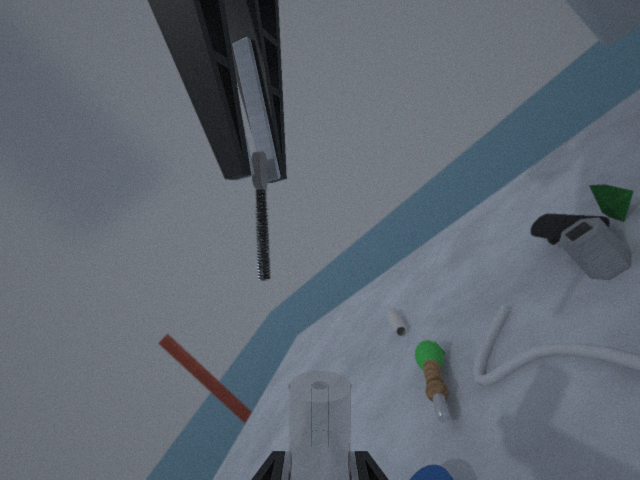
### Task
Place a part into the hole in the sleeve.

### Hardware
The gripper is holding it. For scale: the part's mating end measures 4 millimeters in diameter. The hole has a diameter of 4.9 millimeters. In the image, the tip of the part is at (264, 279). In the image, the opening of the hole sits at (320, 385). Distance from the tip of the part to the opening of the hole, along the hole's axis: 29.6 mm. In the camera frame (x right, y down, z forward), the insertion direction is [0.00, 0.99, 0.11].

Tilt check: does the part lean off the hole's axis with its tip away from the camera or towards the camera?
away

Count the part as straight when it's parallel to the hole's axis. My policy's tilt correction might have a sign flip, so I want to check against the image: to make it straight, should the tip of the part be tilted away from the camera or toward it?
The tip should be tilted toward the camera.

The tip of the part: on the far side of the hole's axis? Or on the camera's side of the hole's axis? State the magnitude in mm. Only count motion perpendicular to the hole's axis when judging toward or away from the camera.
7 mm to the far side

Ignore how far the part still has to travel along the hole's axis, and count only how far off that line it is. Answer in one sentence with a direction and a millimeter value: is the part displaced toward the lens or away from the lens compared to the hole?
It is displaced 7 mm away from the lens.

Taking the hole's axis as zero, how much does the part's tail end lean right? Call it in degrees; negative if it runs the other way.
-1.1

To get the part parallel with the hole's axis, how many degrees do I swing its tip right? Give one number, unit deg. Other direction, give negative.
-1.1
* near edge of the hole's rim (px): (320, 389)
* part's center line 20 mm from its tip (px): (261, 211)
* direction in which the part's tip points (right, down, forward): [0.02, 0.99, 0.16]
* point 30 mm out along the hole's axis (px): (320, 282)
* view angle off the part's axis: 75.1°
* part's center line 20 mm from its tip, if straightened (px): (263, 211)
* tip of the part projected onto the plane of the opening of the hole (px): (266, 375)
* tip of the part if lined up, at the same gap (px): (320, 284)
